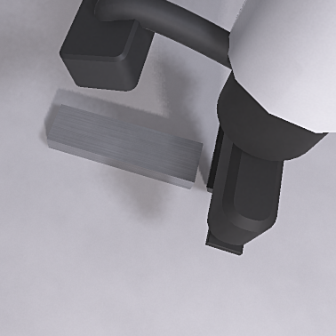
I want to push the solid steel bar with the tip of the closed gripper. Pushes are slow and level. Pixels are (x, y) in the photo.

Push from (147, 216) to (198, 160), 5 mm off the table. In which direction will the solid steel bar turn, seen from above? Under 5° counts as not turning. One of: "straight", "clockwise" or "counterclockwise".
counterclockwise
